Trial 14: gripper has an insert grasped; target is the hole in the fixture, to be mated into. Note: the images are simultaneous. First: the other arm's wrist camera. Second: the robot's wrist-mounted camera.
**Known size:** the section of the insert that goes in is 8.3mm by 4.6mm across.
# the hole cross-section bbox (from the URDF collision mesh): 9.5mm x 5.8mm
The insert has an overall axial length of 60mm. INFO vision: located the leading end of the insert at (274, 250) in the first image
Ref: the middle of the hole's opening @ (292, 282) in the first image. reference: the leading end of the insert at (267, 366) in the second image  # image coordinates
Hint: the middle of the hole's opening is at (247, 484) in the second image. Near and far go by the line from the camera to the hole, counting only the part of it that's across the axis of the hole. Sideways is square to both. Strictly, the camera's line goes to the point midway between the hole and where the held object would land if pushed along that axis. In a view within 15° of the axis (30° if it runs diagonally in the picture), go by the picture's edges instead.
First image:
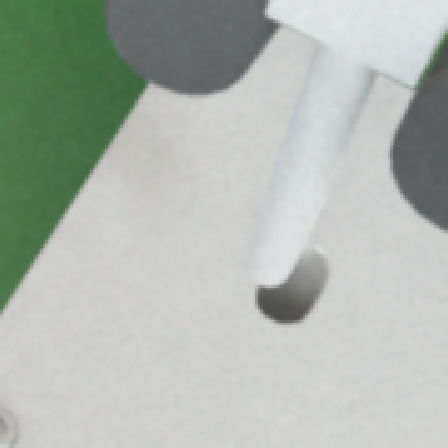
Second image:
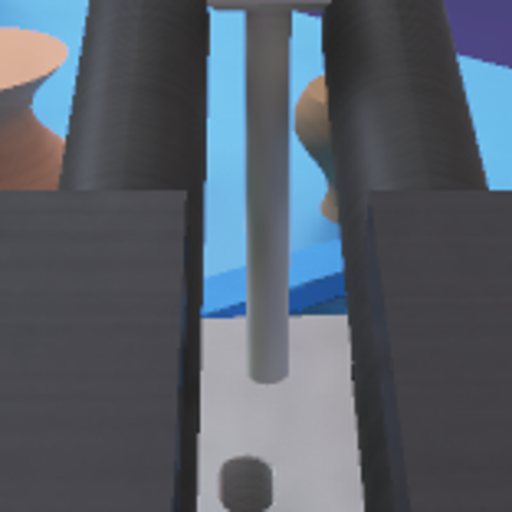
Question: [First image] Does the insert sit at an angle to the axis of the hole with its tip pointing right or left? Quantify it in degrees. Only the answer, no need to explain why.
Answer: 1.1 degrees right
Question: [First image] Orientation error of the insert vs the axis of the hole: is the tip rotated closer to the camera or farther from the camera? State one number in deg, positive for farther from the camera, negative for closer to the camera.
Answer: 1.4
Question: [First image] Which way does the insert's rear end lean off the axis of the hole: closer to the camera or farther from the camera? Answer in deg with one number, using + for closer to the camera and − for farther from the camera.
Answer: 1.4
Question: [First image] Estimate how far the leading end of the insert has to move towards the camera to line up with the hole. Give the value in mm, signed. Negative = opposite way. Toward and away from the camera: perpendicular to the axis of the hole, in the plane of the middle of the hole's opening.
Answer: -4.3
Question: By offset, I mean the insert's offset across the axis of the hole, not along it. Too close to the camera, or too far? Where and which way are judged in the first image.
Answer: Too close.
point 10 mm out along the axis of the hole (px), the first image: (314, 235)
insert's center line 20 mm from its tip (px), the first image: (315, 144)
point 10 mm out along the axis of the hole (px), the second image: (245, 406)
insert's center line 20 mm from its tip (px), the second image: (267, 198)
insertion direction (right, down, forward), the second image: [0.03, 0.94, 0.33]
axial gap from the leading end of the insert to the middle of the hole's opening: 11.9 mm
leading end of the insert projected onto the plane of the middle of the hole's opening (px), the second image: (268, 457)
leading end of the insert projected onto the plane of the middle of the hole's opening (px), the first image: (250, 305)
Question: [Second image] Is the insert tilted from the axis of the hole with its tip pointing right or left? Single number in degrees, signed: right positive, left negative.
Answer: -1.0
